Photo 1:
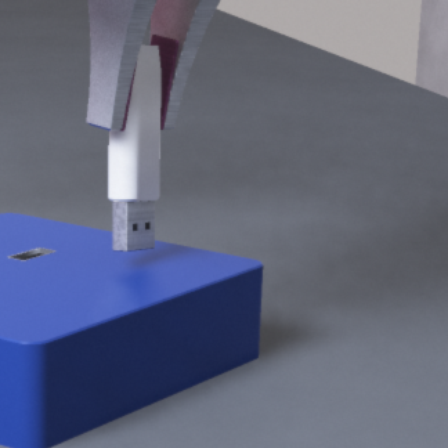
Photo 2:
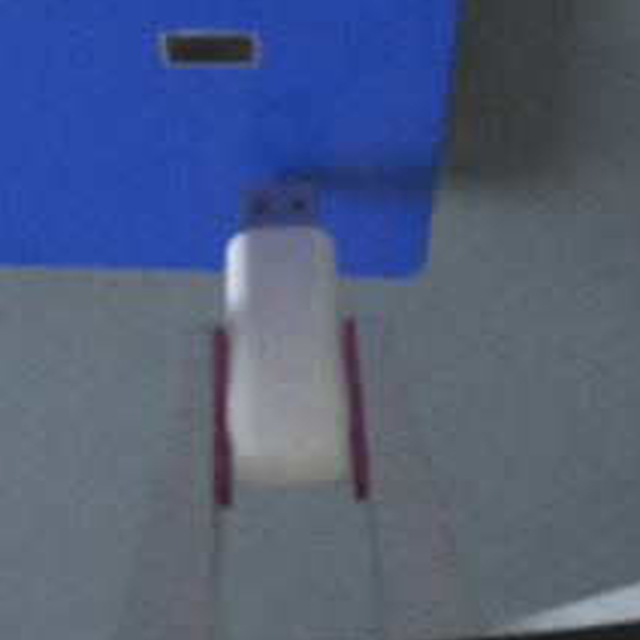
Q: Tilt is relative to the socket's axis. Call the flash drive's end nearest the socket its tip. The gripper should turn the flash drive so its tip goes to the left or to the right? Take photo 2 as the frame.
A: So the tip goes to the right.

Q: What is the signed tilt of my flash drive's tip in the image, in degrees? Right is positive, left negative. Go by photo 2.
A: -5°

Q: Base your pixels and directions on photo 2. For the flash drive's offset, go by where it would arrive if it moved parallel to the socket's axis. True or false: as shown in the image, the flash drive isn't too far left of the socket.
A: True

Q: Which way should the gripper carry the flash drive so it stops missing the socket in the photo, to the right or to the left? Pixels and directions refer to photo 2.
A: It should carry it to the left.

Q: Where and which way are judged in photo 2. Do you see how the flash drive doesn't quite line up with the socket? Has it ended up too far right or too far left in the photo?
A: It's ended up too far right.

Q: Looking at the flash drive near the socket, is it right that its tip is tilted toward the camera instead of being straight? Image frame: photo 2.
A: No

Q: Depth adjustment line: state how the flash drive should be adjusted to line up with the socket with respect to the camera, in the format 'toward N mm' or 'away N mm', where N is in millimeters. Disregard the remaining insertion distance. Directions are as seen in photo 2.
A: toward 23 mm

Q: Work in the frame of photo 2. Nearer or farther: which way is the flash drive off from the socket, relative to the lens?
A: Farther

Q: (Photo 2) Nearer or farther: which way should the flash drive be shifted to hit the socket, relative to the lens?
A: Nearer
